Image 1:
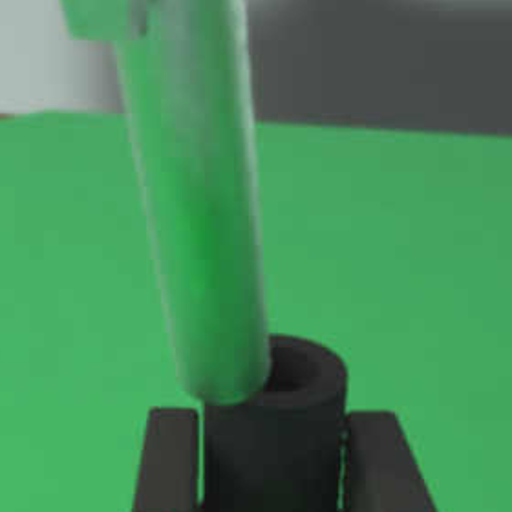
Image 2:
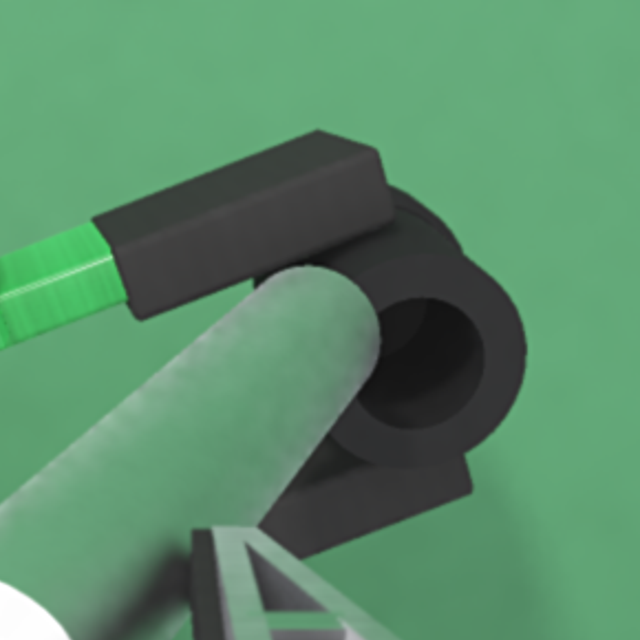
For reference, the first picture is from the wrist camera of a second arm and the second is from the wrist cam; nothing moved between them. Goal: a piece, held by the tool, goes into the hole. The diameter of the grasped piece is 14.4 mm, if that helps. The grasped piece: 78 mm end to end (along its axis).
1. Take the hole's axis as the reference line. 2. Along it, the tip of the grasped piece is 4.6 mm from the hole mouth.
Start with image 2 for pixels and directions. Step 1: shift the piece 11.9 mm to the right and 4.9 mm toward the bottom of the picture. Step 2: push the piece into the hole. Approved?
Not yet. Swing the piece's rear end 23 deg to the right and 2 deg toward the top of the picture, pivoting on its tip. Then make that move, and slide it straight in.
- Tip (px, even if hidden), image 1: (223, 373)
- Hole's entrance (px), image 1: (275, 368)
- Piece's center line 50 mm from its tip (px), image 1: (188, 106)
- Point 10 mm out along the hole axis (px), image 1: (277, 313)
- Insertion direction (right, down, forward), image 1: [0.00, 0.94, 0.33]
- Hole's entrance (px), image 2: (417, 364)
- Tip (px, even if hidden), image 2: (315, 331)
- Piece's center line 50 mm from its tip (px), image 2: (141, 515)
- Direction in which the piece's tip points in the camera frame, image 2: [0.35, -0.40, 0.84]
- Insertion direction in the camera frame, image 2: [-0.04, -0.39, 0.92]
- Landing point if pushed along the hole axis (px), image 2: (308, 320)
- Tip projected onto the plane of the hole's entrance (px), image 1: (223, 399)
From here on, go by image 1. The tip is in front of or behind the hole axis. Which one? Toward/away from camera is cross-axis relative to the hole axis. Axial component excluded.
In front
